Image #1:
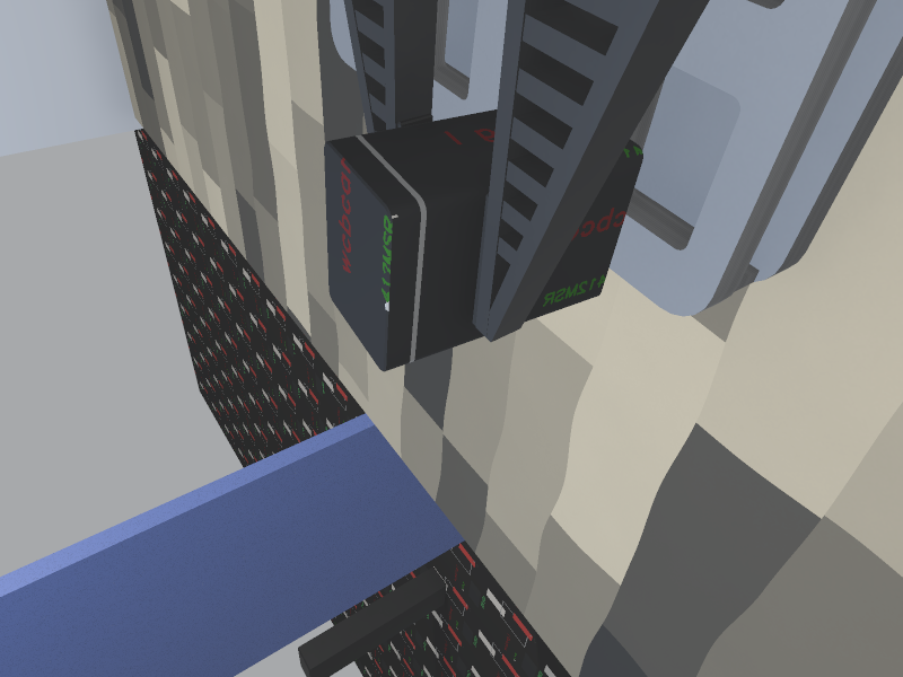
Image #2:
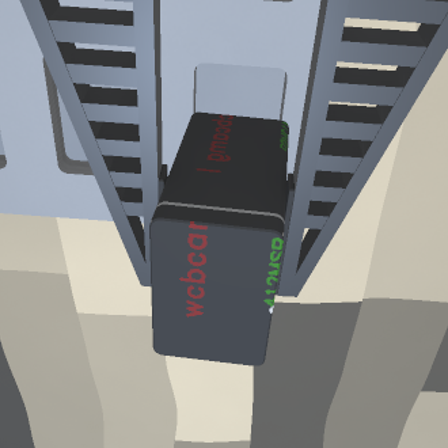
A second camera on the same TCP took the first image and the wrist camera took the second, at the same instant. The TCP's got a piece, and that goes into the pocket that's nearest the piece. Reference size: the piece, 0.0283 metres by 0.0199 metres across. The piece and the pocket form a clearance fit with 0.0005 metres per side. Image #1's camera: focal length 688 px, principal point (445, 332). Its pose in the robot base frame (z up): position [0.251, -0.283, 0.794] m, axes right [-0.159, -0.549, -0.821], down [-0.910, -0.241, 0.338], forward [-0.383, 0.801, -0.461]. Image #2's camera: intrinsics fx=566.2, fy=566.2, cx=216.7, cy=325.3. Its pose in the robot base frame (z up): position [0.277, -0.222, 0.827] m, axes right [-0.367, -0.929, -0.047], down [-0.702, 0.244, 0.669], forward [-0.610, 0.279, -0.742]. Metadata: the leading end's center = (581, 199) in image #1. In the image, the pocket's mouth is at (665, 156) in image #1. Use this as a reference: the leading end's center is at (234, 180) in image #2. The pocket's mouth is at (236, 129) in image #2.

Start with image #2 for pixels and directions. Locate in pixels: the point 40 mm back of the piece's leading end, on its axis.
(212, 295)

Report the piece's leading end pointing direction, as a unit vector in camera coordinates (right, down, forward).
[0.11, -0.66, 0.74]

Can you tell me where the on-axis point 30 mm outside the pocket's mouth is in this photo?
(233, 192)

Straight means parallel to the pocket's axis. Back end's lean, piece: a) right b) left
b

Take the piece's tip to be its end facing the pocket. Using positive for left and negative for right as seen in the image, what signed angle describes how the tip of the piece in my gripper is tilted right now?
-4°

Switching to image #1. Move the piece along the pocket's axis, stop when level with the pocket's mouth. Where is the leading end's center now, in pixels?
(661, 172)

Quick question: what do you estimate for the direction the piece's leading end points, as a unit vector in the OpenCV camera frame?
[0.86, -0.29, 0.43]

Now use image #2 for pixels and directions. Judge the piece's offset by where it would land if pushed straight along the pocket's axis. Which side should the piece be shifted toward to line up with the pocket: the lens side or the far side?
the lens side

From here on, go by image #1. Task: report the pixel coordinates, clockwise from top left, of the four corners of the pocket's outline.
(645, 51), (744, 101), (683, 254), (603, 199)

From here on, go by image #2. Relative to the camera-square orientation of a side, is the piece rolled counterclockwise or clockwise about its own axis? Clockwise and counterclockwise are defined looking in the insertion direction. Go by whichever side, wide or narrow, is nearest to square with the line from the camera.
counterclockwise

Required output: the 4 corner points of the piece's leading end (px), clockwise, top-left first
(190, 110), (290, 120), (273, 240), (187, 231)

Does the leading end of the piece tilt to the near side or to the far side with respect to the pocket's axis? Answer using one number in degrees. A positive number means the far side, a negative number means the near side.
0

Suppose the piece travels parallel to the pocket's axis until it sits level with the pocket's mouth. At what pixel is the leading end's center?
(236, 141)
